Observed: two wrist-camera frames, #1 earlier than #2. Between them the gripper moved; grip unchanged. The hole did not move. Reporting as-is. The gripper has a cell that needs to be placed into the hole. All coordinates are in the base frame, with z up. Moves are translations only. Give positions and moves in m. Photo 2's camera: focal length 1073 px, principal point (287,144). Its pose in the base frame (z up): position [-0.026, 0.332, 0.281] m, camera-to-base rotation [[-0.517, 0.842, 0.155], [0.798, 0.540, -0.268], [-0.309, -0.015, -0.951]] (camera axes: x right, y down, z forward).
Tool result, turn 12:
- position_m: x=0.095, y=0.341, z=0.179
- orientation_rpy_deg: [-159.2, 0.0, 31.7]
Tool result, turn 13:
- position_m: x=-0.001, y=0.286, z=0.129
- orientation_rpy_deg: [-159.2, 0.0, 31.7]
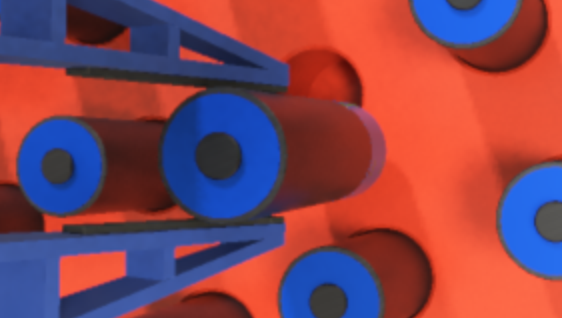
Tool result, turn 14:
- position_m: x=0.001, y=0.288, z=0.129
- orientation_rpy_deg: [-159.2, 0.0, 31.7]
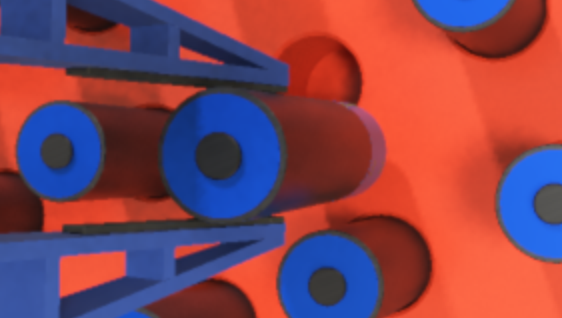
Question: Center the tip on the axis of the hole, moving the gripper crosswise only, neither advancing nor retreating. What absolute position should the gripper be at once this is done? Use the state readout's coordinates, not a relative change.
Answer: x=-0.006, y=0.274, z=0.129

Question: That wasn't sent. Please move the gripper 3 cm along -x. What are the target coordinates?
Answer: x=-0.029, y=0.288, z=0.129

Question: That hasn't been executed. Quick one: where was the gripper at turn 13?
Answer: x=-0.001, y=0.286, z=0.129
